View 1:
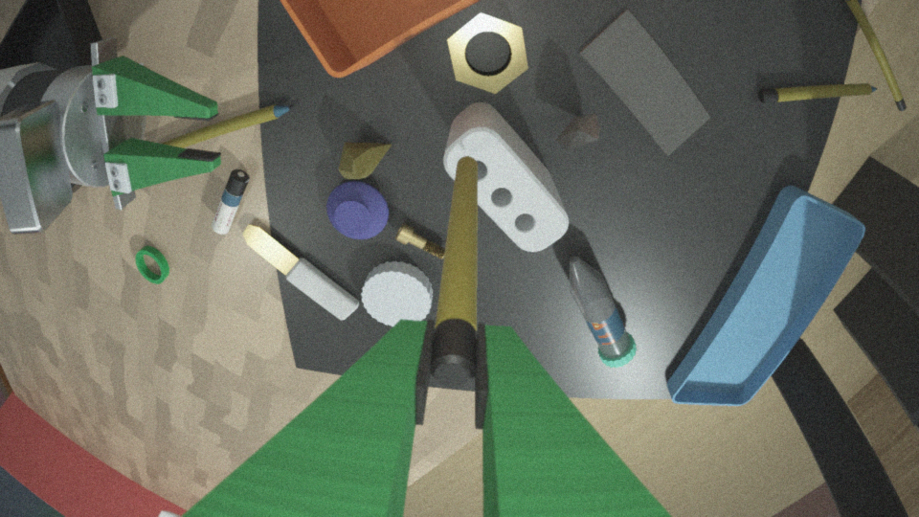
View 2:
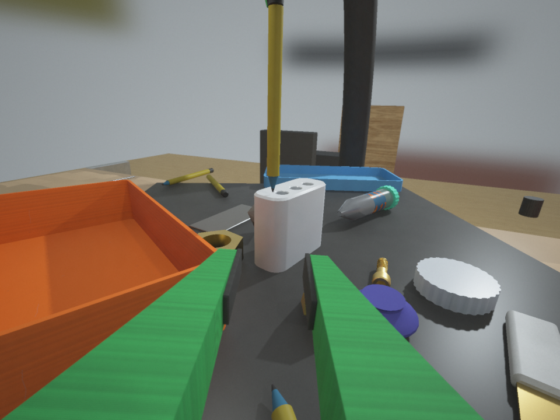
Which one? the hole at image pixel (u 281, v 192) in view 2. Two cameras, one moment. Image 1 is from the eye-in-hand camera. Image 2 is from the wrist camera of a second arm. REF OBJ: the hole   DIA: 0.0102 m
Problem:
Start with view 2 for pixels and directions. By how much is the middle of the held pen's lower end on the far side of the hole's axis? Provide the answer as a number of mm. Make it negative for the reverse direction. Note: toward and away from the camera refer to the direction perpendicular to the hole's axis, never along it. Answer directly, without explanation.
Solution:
-5.3
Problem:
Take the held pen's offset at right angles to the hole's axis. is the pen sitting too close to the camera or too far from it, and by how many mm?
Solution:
too close to the camera, 5.3 mm
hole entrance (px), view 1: [476, 170]
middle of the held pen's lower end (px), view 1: [467, 156]
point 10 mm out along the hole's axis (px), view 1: [476, 178]
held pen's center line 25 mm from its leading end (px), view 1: [466, 176]
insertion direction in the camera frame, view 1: [0.03, -0.54, 0.84]
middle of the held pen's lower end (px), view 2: [272, 192]
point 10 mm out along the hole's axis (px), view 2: [282, 179]
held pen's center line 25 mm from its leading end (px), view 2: [273, 158]
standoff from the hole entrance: 1.8 mm
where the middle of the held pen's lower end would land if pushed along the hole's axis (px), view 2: [272, 194]
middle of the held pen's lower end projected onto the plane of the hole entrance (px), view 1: [468, 155]
